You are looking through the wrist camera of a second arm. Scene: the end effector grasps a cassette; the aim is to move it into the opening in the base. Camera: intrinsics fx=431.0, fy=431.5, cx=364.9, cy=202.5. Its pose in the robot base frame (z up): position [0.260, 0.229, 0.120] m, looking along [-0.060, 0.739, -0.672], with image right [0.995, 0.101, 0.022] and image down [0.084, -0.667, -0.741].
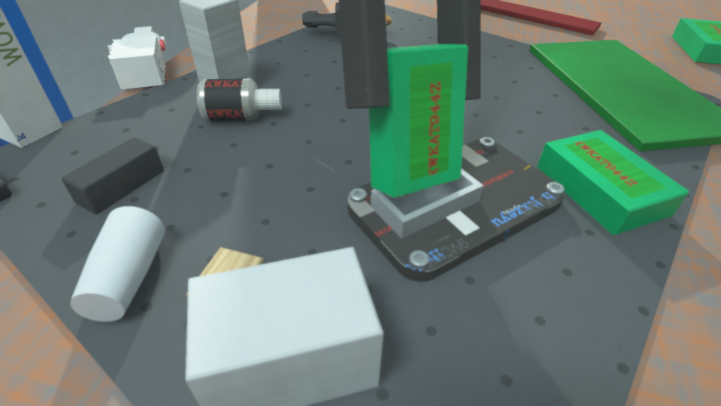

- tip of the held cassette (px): [416, 183]
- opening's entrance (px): [427, 187]
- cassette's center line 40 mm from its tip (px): [418, 71]
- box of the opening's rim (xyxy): [380, 163, 474, 215]
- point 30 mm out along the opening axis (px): [438, 119]
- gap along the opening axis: 4.1 mm
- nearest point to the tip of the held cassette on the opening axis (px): [429, 179]

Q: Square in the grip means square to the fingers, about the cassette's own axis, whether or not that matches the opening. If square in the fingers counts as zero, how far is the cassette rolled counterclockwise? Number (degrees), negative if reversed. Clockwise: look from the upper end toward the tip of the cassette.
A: 0

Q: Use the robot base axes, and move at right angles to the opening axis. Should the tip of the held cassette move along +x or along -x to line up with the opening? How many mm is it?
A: +x, 4.6 mm

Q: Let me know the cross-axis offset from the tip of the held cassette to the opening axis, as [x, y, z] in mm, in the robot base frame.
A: [4.6, 3.2, 0.0]

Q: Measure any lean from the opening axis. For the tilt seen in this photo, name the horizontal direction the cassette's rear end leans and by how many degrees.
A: Left, 7°

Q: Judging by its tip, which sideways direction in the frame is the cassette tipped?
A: Right

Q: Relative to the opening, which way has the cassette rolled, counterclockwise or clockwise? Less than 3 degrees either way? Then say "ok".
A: ok

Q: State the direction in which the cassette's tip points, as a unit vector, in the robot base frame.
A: [0.09, -0.33, -0.94]

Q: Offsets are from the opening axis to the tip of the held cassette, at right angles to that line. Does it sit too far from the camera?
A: No.

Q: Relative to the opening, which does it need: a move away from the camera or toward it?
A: away

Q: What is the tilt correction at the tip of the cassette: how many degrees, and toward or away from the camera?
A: 19° away from the camera
